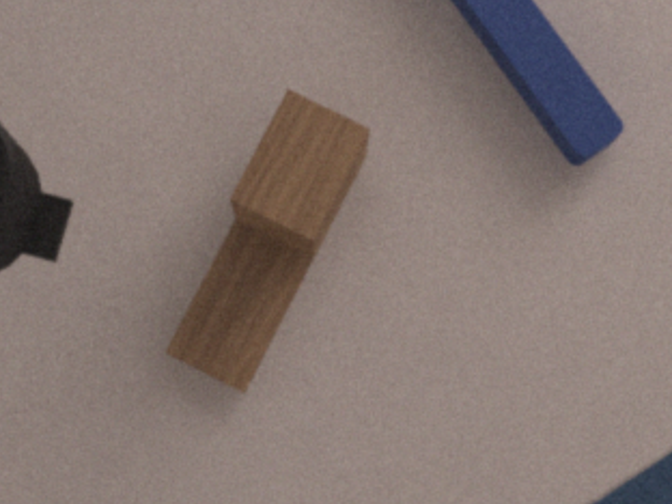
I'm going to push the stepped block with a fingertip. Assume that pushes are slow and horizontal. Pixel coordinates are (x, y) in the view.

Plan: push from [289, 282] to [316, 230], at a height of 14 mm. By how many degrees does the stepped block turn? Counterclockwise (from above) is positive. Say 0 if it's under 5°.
12
